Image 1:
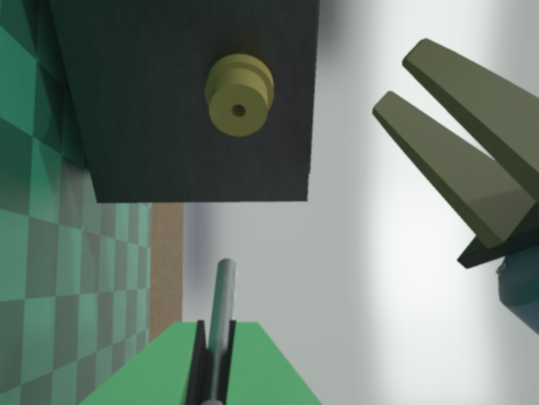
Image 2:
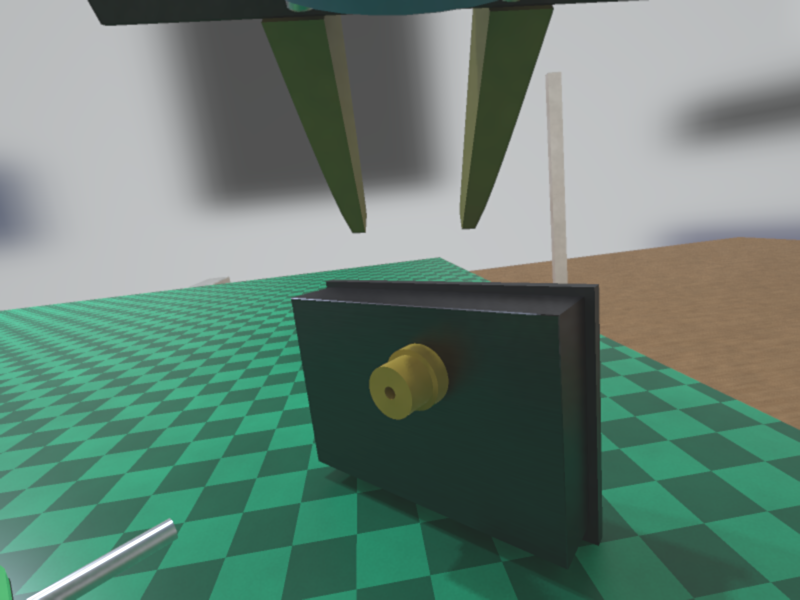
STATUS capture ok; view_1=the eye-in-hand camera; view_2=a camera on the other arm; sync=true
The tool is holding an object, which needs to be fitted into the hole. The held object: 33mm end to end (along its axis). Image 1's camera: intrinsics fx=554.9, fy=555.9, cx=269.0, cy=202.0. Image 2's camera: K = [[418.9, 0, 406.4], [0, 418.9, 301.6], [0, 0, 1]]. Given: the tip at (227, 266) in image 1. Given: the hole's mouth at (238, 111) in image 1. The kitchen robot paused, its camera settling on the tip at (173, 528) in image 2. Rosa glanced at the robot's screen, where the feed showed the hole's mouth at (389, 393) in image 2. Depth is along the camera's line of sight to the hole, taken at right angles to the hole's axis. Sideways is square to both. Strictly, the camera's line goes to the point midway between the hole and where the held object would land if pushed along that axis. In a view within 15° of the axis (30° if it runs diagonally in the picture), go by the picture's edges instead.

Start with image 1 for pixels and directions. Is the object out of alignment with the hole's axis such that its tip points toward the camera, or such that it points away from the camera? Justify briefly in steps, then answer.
If it were straight, the object would be seen about 44° from end-on
It's seen about 40° from end-on
Its back end leans 44 - 40 = 4° toward the camera, so its tip points away from the camera
Answer: away
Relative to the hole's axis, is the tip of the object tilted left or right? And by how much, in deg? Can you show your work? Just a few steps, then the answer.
Tip at (227, 266)
30 mm back along its center line: (215, 389)
If it were straight, that would be at (218, 398)
The difference has a component of 4.1 px left
At about 6.38 px/mm, that's 4.1 / 6.38 = 0.6 mm
Its back end leans asin(0.6 / 30) = 1° that way, so its tip points right
Answer: right, 1°
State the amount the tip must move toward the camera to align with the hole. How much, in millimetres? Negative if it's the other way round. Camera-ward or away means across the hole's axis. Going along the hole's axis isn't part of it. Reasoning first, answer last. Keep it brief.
Image 1: tip at (227, 266), hole at (238, 111)
Image 2: tip at (173, 528), hole at (389, 393)
Let g be the gap along the axis, d the offset away from image 1's camera, and s the offset to the right in image 1
s ≈ -0.2 mm
In image 1 it looks 30.8 mm out along the axis: 0.47 g + 0.88 d = 30.8
In image 2 it looks 47.7 mm out along the axis: 0.75 g - 0.52 d - 0.41 s = 47.7
Solving: g = 64.0 mm, d = 0.8 mm
Answer: 0.8
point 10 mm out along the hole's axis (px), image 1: (237, 128)
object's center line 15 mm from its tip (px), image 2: (75, 585)
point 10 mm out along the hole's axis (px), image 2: (367, 406)
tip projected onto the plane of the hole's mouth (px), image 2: (391, 394)
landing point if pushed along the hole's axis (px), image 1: (237, 112)
